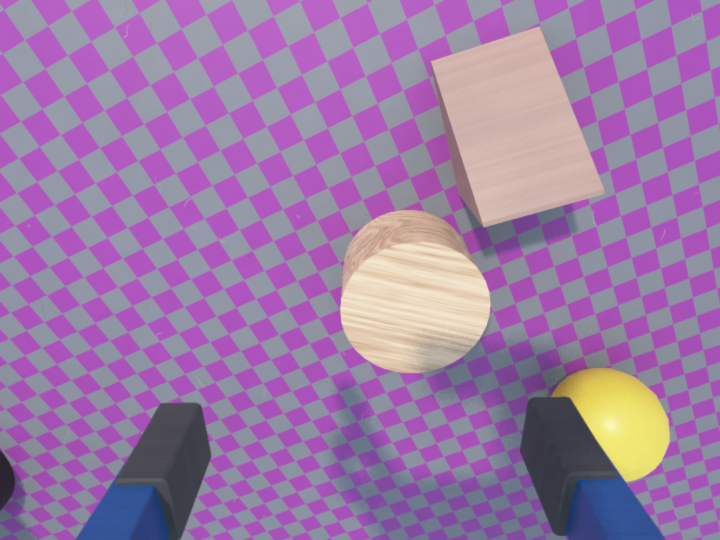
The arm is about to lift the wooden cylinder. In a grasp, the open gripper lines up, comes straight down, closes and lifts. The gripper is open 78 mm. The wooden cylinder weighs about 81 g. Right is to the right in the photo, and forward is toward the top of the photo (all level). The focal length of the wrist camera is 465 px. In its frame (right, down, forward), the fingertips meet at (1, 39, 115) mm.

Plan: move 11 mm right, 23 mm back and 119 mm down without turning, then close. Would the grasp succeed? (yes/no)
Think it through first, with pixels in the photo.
Open fingertips: (305, 292) and (461, 290)
Their height above the table: 8 mm
Way in: a finger hits the wooden cylinder at (480, 336).
Answer: no
